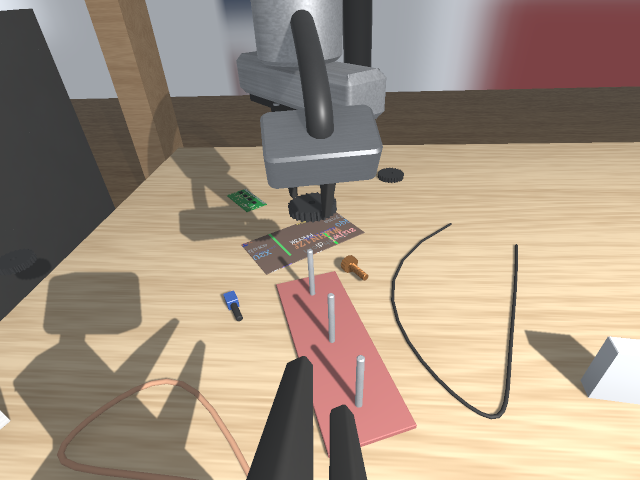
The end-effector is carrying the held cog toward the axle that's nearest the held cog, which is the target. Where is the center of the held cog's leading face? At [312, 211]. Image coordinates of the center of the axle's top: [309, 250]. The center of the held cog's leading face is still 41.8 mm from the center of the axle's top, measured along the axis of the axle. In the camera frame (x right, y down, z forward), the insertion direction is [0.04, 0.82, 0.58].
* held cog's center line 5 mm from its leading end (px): [312, 205]
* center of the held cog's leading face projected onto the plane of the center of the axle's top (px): [315, 249]
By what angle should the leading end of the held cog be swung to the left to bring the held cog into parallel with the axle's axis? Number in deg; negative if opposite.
3
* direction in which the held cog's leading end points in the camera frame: [0.08, 0.85, 0.52]
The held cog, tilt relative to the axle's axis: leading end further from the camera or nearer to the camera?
nearer
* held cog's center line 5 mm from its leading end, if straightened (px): [312, 206]
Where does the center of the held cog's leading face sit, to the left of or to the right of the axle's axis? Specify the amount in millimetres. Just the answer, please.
right, 5 mm
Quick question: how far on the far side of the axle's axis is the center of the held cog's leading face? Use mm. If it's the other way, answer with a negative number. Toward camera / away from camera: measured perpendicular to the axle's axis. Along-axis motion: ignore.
1
